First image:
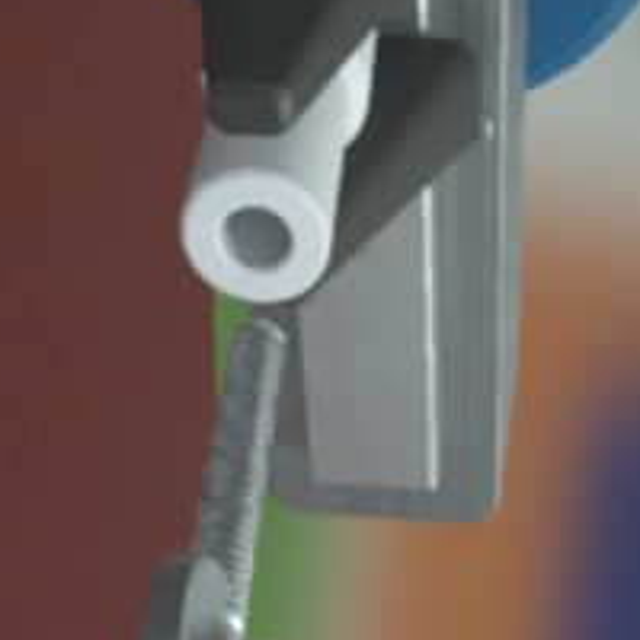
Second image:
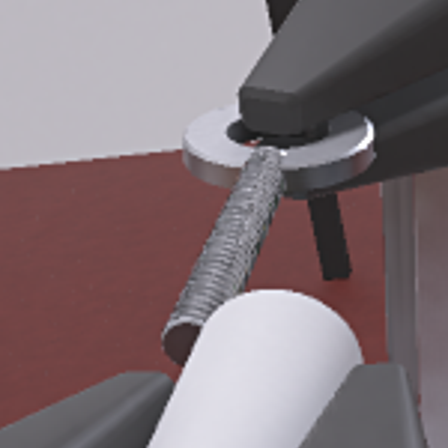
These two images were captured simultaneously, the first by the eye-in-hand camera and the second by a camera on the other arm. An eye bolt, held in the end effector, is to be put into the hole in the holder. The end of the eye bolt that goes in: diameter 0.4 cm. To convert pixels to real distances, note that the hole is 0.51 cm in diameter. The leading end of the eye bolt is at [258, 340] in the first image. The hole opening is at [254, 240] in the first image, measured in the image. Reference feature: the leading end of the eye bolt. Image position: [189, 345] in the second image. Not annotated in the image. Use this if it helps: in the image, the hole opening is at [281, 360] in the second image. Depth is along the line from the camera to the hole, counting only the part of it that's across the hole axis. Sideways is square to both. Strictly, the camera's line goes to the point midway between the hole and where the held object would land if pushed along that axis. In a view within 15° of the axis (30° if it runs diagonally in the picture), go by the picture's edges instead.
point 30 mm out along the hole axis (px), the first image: [202, 501]
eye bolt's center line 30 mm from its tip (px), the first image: [212, 617]
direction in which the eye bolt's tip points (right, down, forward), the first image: [-0.03, -0.71, 0.70]
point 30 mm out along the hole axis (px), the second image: [343, 184]
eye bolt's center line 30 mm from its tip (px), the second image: [266, 173]
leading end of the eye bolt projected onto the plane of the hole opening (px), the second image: [180, 365]
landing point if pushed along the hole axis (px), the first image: [262, 320]
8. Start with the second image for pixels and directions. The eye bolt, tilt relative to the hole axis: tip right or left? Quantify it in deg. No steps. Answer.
right, 1 degree
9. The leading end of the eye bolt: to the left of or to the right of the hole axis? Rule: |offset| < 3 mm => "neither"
left
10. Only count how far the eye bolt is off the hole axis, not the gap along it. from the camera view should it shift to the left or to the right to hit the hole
to the right
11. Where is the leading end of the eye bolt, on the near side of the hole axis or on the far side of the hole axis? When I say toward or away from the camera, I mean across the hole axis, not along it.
far side
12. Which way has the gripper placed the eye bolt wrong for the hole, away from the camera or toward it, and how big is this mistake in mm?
Away from the camera, 3.2 mm.
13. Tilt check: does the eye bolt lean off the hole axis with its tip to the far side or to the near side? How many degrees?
0 degrees
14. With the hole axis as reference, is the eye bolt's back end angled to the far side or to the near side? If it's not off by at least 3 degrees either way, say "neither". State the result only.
neither
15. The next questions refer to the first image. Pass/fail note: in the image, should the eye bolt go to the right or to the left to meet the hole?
To the left
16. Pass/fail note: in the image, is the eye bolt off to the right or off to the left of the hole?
Off to the right
